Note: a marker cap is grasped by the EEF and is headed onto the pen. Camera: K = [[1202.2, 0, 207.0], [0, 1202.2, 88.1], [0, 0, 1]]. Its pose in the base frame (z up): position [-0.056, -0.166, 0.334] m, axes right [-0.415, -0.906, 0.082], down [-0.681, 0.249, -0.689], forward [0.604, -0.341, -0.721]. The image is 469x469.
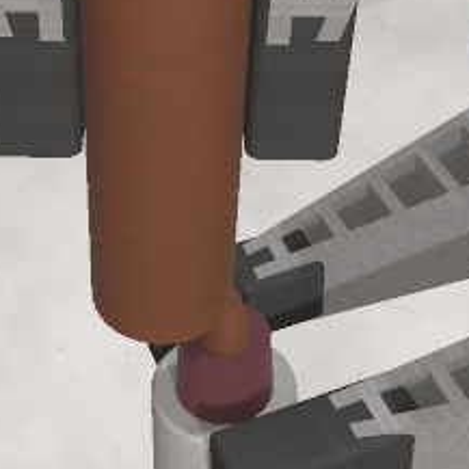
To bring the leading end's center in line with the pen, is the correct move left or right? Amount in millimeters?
Right, 7.9 mm
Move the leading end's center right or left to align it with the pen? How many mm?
Right, 7.9 mm
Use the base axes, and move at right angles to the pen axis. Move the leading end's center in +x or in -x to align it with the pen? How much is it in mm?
-x, 2.7 mm
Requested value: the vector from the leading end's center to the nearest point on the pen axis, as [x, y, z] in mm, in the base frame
[-2.7, -7.5, 0.5]
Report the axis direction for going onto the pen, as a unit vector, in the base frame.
[-0.19, 0.00, -0.98]
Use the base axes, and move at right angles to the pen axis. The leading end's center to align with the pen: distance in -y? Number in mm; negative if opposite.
7.5
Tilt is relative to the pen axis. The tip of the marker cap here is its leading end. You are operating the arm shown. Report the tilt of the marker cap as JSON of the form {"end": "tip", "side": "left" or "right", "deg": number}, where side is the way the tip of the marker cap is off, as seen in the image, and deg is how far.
{"end": "tip", "side": "left", "deg": 2}
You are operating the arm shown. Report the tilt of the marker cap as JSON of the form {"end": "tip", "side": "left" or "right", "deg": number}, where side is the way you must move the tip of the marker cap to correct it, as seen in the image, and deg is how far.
{"end": "tip", "side": "right", "deg": 2}
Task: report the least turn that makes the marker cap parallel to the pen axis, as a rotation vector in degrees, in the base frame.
[0, 3, 0]
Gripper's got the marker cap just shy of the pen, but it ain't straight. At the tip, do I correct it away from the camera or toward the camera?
Toward
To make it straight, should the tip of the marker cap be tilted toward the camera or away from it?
The tip should be tilted 3° toward the camera.
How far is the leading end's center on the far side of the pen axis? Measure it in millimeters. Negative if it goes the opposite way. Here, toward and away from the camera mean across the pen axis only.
-0.5
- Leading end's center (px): (162, 290)
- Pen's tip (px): (225, 298)
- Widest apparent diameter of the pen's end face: 32 px
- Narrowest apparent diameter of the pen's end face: 23 px
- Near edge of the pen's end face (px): (225, 310)
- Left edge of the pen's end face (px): (209, 298)
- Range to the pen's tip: 15.4 cm
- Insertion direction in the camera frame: [0.00, 0.80, 0.59]
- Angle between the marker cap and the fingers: 0°
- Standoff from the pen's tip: 2.1 mm
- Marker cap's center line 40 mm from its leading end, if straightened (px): (154, 21)
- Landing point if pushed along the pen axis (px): (162, 302)
